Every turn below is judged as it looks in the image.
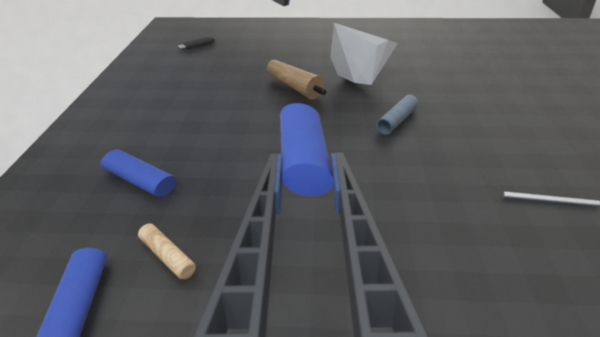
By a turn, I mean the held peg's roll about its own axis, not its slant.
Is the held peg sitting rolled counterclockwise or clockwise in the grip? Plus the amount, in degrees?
clockwise, 16.3°
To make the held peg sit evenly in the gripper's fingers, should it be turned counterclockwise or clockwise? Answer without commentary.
counterclockwise
